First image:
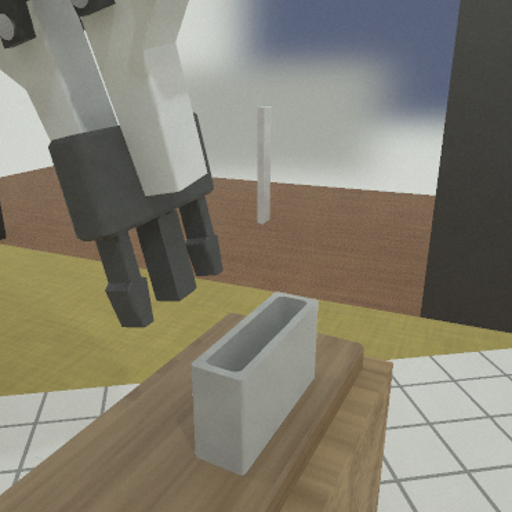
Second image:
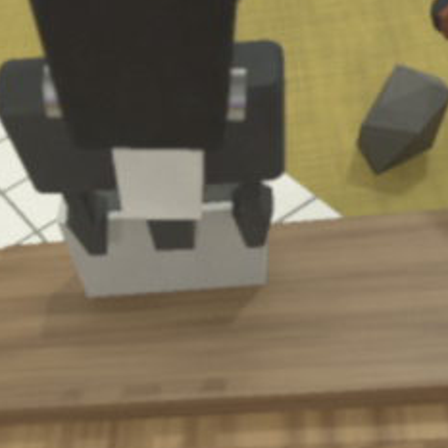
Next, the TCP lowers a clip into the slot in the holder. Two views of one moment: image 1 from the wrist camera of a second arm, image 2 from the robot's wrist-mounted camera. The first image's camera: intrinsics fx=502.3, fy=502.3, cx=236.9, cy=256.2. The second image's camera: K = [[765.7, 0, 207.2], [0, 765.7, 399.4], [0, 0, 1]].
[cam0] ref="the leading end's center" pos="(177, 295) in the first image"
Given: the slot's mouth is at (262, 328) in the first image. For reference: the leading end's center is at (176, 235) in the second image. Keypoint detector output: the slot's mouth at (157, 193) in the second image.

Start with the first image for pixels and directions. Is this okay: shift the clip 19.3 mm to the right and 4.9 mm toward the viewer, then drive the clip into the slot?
No. Tilt the clip's upper end 11.8 deg to the right and 4.3 deg toward the viewer, pivoting on its leading end. Then make that move, and slide it straight in.
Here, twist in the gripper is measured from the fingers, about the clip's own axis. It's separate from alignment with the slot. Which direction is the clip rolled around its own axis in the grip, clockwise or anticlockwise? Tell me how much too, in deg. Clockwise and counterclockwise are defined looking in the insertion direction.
0.0 deg
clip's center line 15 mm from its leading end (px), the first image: (160, 234)
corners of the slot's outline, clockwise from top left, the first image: (203, 362), (279, 295), (309, 301), (238, 373)
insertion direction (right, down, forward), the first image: [0.01, 0.94, 0.34]
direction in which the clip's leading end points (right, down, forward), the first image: [0.22, 0.94, 0.27]
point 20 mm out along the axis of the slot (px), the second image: (136, 109)
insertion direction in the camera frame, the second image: [0.14, 0.54, 0.83]
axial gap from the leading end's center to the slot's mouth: 6.6 mm
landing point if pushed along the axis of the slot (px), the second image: (182, 260)
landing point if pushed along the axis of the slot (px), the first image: (178, 321)
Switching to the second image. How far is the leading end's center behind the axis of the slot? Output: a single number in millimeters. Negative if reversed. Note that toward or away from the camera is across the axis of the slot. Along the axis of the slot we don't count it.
-19.9
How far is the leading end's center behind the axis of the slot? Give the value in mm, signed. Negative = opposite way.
-19.9
